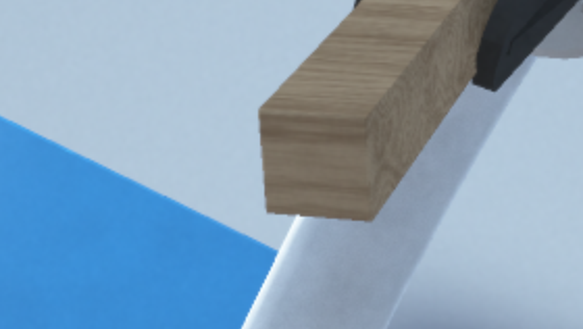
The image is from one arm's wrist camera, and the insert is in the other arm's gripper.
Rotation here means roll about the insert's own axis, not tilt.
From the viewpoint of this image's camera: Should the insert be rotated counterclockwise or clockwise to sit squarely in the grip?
clockwise

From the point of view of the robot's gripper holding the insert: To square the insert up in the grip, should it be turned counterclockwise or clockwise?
counterclockwise

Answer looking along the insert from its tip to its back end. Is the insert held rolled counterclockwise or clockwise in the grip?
counterclockwise

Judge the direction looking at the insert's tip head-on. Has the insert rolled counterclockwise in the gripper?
yes
